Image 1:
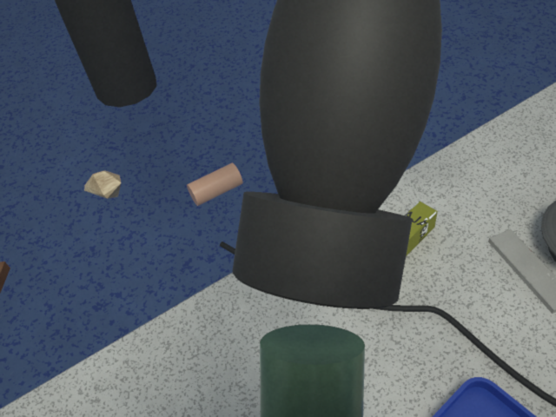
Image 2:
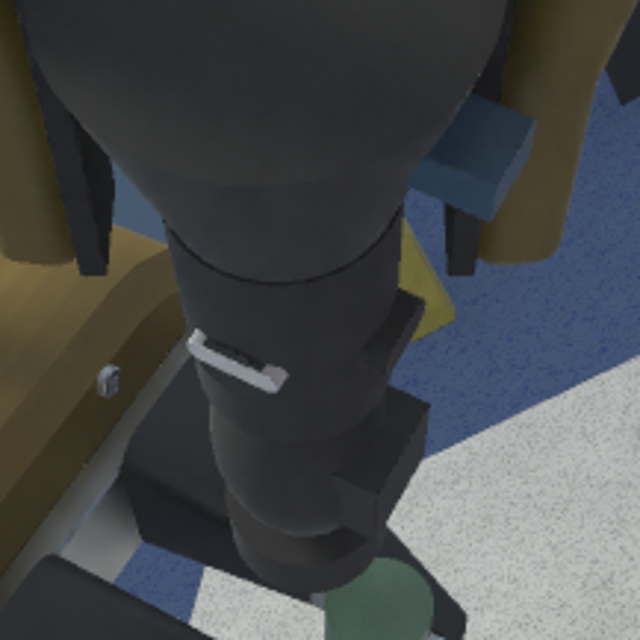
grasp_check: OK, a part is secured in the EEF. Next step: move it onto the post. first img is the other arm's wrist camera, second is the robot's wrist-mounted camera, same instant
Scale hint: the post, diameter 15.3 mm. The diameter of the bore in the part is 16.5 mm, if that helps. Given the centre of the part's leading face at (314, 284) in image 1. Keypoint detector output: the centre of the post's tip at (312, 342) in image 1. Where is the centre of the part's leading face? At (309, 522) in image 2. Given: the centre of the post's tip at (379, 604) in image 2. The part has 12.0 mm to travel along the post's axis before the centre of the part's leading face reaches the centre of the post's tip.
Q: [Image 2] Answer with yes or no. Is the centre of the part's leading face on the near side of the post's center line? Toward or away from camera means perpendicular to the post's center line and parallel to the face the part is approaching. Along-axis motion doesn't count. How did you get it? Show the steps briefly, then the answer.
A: Image 2: leading end at (309, 522), post at (379, 604)
Image 1: leading end at (314, 284), post at (312, 342)
Let g be the gap along the axis, d the offset away from image 2's camera, and s the offset to the right in image 2
s ≈ -9.8 mm
In image 2 it looks 10.1 mm out along the axis: 0.49 g + 0.87 d + 0.05 s = 10.1
In image 1 it looks 6.9 mm out along the axis: 0.93 g - 0.19 d + 0.32 s = 6.9
Solving: g = 11.9 mm, d = 5.5 mm
So: no

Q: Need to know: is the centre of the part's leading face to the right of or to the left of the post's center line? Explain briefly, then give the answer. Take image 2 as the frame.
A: Leading end at (309, 522), post at (379, 604)
Gap along the axis ≈ 12.0 mm
Pushed straight on, it lands at (310, 568)
Its miss has a component of 70.1 px left
Scale that way ≈ 7.13 px/mm
Offset = 70.1 / 7.13 = 9.8 mm
So: left

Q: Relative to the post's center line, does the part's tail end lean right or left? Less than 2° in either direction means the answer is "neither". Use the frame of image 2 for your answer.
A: neither

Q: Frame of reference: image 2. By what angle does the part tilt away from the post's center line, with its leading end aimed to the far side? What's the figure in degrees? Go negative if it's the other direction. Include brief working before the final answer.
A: If it were straight, the part would be seen about 33° from end-on
It's seen about 24° from end-on
Its tail end leans 33 - 24 = 9° to the near side, so its leading end points to the far side
So: 9
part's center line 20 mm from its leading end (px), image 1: (340, 121)
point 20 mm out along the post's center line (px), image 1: (313, 207)
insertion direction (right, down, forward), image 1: [0.00, 0.99, 0.14]
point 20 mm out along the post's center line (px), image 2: (385, 526)
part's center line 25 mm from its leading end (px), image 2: (301, 433)
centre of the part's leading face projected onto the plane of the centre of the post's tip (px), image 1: (313, 376)
